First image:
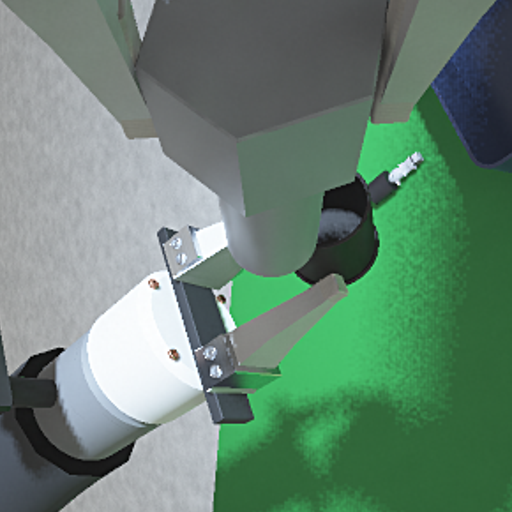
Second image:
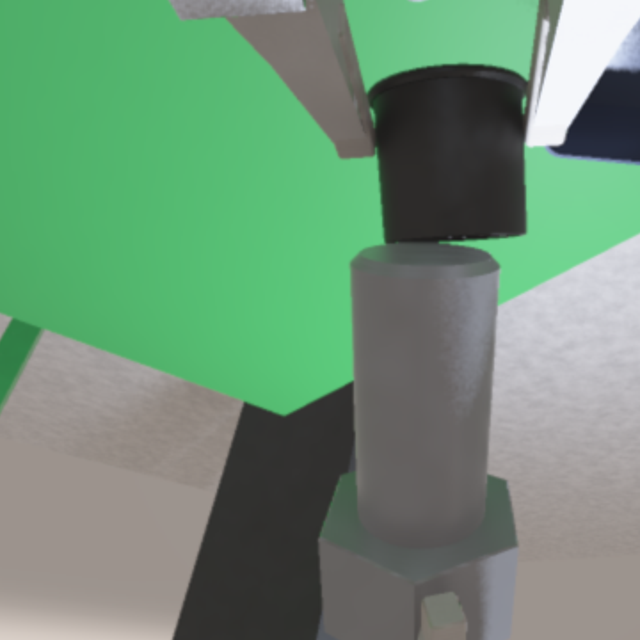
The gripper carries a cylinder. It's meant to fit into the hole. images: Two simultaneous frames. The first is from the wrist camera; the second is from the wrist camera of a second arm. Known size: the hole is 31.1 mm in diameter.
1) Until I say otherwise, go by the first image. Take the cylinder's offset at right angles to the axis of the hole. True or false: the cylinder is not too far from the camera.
True
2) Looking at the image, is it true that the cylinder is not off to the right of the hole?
Yes
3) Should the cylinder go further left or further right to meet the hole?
right
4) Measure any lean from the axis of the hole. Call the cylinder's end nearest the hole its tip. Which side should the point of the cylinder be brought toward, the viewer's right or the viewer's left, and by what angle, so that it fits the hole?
The viewer's right, 11°
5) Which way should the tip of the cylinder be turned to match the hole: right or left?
Right
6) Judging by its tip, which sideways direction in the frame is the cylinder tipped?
Left
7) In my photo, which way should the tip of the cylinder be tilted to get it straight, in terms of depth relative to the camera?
Toward the camera
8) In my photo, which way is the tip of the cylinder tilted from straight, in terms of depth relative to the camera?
Away from the camera
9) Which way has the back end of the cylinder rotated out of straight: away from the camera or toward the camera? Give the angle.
Toward the camera, 5°
